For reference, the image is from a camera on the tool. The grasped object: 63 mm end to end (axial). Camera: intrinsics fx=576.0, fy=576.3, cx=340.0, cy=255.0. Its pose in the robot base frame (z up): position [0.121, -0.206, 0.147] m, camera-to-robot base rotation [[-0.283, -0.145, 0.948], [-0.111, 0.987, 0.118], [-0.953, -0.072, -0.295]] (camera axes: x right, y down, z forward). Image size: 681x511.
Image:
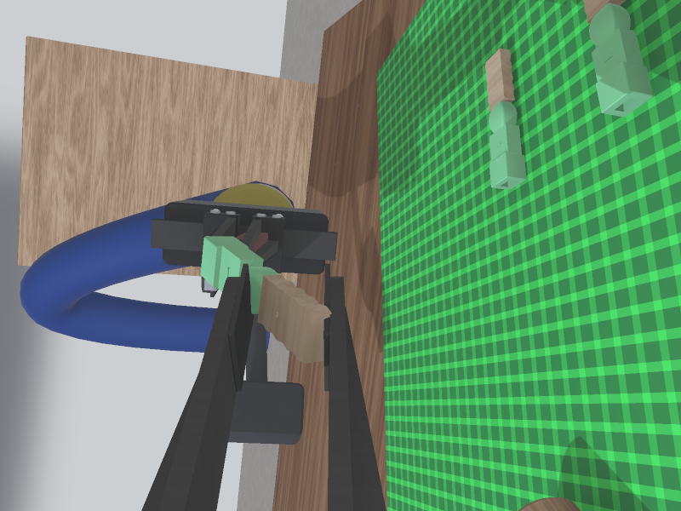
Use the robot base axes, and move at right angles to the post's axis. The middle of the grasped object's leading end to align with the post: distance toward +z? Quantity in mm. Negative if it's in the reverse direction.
+2.2
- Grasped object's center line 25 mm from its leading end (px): (249, 282)
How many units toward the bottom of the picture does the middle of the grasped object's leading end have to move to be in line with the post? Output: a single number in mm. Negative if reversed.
+8.4
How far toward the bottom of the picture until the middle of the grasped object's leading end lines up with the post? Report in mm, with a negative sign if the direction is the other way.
+8.4
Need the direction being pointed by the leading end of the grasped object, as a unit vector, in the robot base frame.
[0.95, -0.14, 0.29]
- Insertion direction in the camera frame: [-0.01, -0.12, 0.99]
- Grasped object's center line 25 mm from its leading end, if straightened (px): (198, 266)
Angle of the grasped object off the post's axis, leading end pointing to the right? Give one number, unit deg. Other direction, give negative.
-31
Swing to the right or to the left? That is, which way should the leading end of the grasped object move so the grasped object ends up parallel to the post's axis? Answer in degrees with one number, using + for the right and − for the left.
+31
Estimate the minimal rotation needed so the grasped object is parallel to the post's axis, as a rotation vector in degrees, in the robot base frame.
[2, 33, 8]
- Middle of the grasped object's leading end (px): (217, 255)
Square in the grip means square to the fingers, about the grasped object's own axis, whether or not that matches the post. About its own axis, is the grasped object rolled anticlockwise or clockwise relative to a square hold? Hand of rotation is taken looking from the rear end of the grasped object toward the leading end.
Clockwise
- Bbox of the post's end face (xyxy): [205, 271, 214, 289]
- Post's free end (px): (210, 280)
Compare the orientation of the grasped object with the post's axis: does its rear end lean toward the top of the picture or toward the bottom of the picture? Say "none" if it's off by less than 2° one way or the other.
Down
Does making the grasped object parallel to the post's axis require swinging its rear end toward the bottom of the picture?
No
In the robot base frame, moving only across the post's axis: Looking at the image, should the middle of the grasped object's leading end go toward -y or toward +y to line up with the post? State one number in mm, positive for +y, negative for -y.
+8.7
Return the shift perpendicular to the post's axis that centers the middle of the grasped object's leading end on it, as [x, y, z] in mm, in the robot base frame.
[0.6, 8.7, 2.2]
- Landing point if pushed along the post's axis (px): (219, 254)
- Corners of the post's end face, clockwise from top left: (206, 271), (214, 272), (213, 289), (205, 288)
